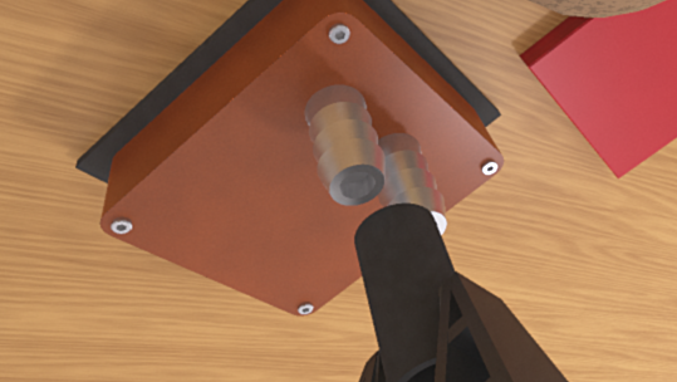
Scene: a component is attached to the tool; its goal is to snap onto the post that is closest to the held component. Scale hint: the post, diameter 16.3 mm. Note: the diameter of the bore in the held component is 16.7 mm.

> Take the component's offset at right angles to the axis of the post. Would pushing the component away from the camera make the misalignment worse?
No
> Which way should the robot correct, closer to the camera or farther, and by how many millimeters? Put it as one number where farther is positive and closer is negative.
+3.1 mm
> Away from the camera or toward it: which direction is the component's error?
Toward the camera.
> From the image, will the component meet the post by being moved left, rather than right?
No
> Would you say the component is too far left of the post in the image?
Yes
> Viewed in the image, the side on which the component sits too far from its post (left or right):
Left
